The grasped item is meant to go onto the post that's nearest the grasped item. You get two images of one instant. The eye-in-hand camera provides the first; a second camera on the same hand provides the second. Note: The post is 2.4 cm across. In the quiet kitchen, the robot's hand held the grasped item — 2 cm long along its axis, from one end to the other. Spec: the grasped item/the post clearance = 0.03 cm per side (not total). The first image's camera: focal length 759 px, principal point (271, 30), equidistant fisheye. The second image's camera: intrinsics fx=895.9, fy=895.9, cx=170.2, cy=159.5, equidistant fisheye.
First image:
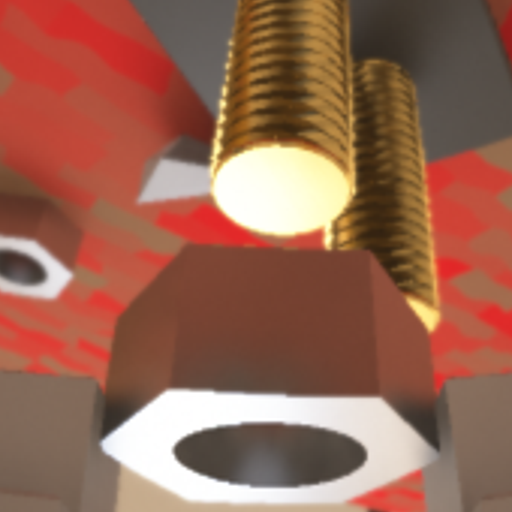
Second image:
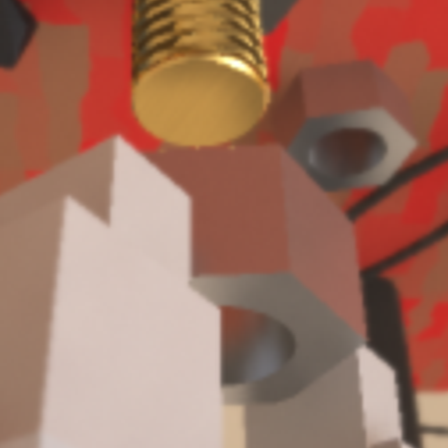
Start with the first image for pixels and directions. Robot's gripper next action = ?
It's lined up and straight, so push it straight on.
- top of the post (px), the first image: (281, 192)
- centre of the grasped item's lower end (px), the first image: (273, 325)
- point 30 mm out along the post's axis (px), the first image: (270, 356)
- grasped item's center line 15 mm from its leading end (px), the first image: (270, 421)
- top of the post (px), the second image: (199, 105)
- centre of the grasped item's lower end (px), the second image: (205, 229)
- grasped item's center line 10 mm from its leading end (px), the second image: (206, 286)
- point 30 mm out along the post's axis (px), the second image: (207, 257)
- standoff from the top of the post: 25 mm
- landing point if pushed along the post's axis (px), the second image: (199, 105)
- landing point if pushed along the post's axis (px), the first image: (281, 192)
